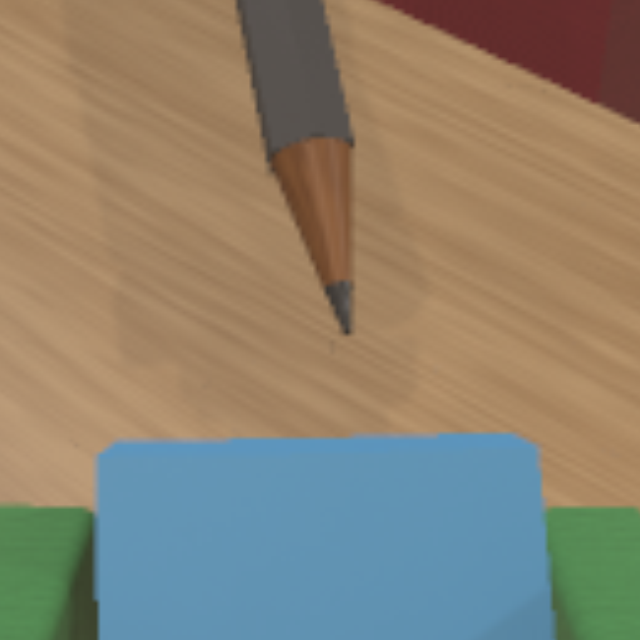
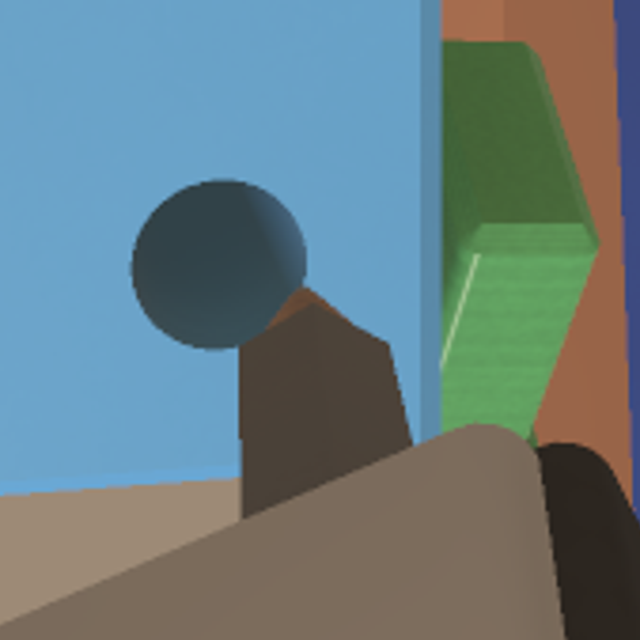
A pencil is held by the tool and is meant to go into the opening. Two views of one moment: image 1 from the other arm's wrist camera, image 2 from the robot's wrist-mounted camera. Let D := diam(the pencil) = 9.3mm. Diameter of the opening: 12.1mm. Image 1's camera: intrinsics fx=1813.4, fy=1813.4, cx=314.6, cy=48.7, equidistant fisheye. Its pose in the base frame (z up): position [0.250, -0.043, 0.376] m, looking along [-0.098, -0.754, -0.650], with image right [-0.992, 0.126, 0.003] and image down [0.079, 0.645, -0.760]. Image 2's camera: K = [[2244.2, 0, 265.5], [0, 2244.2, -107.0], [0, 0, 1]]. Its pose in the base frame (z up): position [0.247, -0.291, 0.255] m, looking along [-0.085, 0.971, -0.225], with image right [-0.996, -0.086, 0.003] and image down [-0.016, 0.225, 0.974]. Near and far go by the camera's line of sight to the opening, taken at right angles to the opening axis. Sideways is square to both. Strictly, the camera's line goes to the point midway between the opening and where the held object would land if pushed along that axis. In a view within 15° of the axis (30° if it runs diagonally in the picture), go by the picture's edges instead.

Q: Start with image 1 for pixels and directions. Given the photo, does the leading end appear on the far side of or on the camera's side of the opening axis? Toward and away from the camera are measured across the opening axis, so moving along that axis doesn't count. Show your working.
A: Image 1: leading end at (348, 332), opening at (323, 479)
Image 2: leading end at (303, 292), opening at (219, 265)
Let g be the gap along the axis, d the offset away from image 1's camera, and s the offset to the right in image 1
s ≈ 3.0 mm
In image 1 it looks 13.5 mm out along the axis: 0.97 g - 0.23 d = 13.5
In image 2 it looks 3.5 mm out along the axis: 0.34 g - 0.84 d + 0.42 s = 3.5
Solving: g = 14.7 mm, d = 3.3 mm
Final answer: Far side

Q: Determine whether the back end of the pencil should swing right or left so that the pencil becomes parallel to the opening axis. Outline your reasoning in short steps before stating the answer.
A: Leading end at (348, 332)
30 mm back along its center line: (290, 57)
If it were straight, that would be at (331, 44)
The difference has a component of 41.4 px left
At about 10.03 px/mm, that's 41.4 / 10.03 = 4.1 mm
Its back end leans asin(4.1 / 30) = 8° that way, so its leading end points right
Final answer: Right

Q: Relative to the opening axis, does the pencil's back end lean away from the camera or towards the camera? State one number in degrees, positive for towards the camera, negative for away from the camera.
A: -3
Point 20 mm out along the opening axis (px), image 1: (312, 268)
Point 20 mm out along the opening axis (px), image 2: (262, 374)
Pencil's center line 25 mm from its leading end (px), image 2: (319, 428)
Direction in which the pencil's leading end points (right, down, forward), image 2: [-0.02, -0.10, 1.00]
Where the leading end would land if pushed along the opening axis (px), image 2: (267, 220)
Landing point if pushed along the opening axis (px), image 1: (356, 486)

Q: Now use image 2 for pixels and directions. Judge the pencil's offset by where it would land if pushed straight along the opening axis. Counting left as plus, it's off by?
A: -4.2 mm

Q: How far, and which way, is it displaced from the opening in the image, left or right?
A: 4.2 mm right
